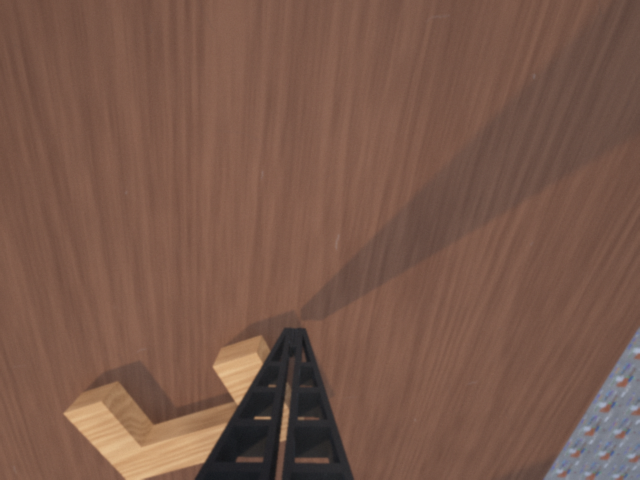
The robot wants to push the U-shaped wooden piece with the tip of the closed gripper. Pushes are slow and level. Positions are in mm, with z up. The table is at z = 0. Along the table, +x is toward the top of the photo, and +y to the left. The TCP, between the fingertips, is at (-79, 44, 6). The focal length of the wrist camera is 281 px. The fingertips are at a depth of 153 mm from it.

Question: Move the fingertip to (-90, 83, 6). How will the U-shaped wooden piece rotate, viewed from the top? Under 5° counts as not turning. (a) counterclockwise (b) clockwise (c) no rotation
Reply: a

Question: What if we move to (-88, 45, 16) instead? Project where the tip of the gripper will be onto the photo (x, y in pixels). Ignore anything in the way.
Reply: (292, 360)
